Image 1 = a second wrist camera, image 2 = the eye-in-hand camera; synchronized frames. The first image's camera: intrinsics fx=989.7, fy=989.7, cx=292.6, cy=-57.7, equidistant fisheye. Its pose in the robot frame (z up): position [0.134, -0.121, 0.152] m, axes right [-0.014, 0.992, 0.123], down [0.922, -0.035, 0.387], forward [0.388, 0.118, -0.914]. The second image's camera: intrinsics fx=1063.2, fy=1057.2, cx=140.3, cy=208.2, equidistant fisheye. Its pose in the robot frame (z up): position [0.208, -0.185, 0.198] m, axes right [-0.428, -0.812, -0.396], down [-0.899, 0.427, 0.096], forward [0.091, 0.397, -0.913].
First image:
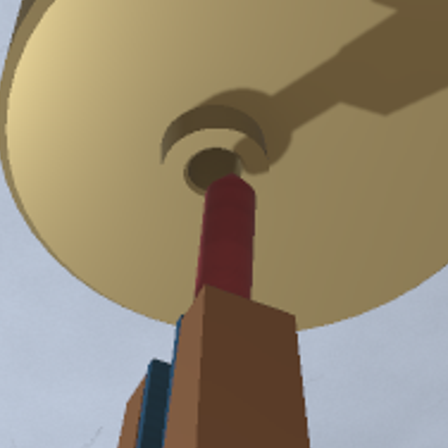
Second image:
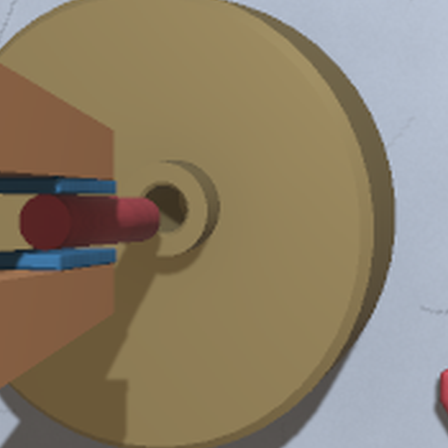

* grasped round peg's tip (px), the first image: [232, 177]
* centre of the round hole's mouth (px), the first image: [215, 172]
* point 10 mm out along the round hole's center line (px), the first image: [219, 213]
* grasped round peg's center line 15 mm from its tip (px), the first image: [226, 246]
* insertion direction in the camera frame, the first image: [-0.12, -0.39, 0.91]
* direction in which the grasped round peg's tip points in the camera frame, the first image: [0.00, -0.43, 0.90]
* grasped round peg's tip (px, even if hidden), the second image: [147, 219]
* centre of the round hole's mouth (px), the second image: [162, 209]
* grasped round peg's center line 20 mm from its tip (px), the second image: [107, 220]
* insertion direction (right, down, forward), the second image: [0.40, -0.10, 0.91]
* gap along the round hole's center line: 2 mm
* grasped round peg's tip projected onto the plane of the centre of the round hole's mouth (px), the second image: [152, 217]
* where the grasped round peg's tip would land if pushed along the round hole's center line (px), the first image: [231, 169]
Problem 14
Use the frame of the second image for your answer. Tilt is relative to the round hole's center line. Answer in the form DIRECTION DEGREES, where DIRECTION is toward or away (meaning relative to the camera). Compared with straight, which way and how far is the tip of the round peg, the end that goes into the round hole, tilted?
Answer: away 6
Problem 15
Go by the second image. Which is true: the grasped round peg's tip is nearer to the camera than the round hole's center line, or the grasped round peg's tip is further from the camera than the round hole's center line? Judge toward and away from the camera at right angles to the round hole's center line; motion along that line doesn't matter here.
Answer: further
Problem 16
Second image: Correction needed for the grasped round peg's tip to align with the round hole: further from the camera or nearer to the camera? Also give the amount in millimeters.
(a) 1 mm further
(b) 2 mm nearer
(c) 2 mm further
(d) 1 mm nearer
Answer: b
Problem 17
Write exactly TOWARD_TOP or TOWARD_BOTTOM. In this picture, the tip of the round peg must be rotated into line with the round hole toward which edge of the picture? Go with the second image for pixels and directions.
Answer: TOWARD_TOP
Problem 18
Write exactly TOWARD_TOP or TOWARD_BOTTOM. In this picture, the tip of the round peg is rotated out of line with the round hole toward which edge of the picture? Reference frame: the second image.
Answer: TOWARD_BOTTOM
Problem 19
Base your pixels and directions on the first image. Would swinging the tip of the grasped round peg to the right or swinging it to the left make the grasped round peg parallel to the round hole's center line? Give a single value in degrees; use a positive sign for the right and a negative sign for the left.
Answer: -7
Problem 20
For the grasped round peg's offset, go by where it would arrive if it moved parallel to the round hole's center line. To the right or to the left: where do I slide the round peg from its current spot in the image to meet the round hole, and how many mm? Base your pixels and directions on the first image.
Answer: To the left, 2 mm
